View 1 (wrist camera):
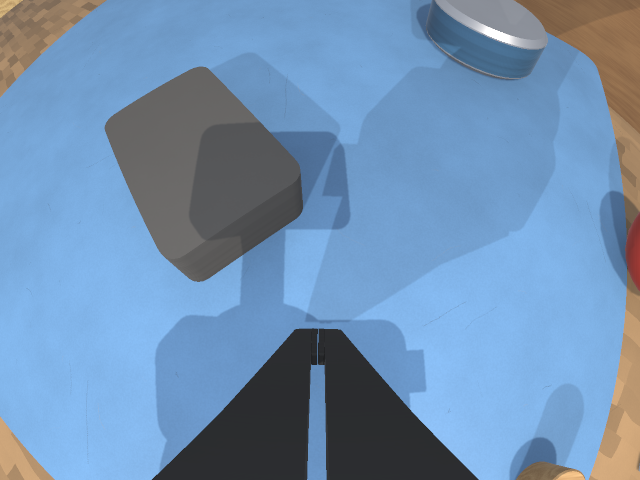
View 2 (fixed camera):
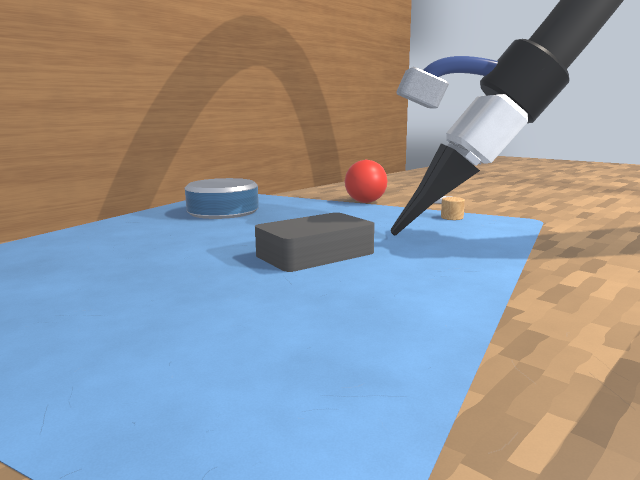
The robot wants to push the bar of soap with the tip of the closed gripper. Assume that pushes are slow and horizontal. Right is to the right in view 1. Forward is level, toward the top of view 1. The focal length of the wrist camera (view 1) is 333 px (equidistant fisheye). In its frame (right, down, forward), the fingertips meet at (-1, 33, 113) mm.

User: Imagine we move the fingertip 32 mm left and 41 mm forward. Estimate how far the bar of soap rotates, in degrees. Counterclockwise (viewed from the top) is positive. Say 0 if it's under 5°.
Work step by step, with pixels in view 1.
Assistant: The push goes from (318, 333) to (237, 227).
In view 1, it goes mostly up.
The center of mass is at (194, 160). Projected to the push's height, it's at (199, 170).
The push's line passes through the center of mass.
Pushing up, through the center of mass, slides it with almost no turn.
Answer: 0
